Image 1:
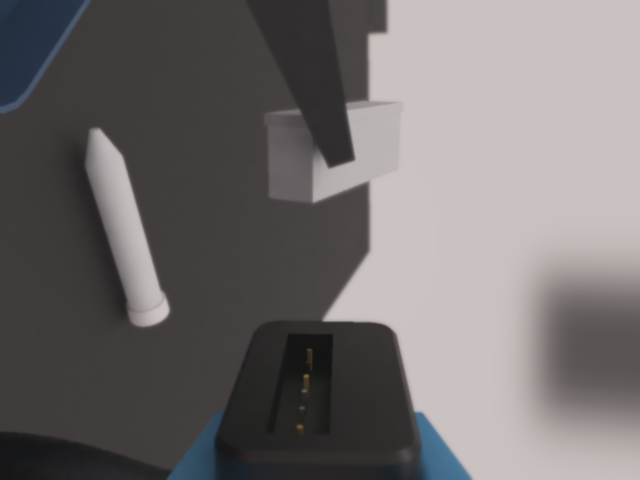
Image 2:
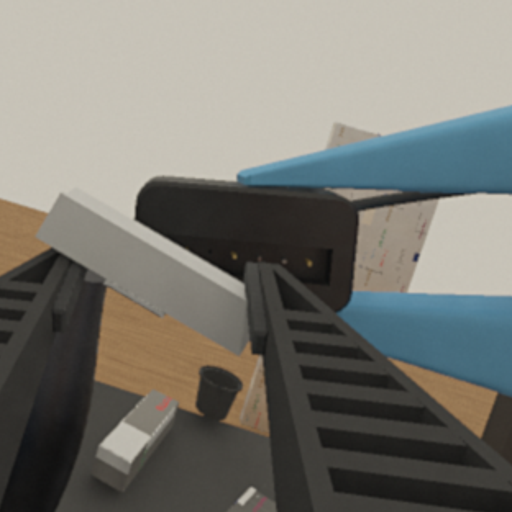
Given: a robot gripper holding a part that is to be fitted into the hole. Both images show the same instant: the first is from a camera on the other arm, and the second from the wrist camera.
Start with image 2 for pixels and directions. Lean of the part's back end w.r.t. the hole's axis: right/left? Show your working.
Leading end at [151, 255]
10 mm back along its center line: [150, 267]
If it were straight, that would be at [147, 267]
The difference has a component of 2.8 px right
At about 5.59 px/mm, that's 2.8 / 5.59 = 0.5 mm
Its back end leans asin(0.5 / 10) = 3° that way, so its leading end points left
Answer: Right
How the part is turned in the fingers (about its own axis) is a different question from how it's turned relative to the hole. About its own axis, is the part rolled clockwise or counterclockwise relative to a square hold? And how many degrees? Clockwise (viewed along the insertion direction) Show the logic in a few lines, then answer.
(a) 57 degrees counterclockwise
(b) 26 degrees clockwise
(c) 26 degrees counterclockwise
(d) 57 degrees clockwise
Across its leading end, its midline runs from [65, 205] to [238, 305]
Square in the fingers, that would run from [53, 246] to [252, 263]
So it's rolled about 26° clockwise
Answer: b
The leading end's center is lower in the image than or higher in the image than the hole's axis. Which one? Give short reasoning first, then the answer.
Leading end at [151, 255], hole at [247, 259]
Gap along the axis ≈ 30.2 mm
Pushed straight in, it lands at [160, 227]
Its miss has a component of 29.7 px up in the image
Scale that way ≈ 4.02 px/mm
Offset = 29.7 / 4.02 = 7.4 mm
Answer: Higher
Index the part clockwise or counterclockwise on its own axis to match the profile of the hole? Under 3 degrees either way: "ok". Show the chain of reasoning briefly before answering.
Across its leading end, its midline runs from [65, 205] to [238, 305]
Matched to the hole, that would run from [53, 246] to [252, 263]
So it's rolled about 26° clockwise
Answer: Counterclockwise
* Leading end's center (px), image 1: [341, 182]
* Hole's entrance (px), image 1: [305, 375]
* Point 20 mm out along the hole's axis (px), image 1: [305, 261]
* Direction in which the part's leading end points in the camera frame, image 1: [0.00, 0.96, 0.27]
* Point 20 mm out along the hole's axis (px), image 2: [256, 281]
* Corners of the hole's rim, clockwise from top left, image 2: [168, 233], [333, 249], [329, 286], [165, 269]
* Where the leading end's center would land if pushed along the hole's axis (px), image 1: [339, 330]
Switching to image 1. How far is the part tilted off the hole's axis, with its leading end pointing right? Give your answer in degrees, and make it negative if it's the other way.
0
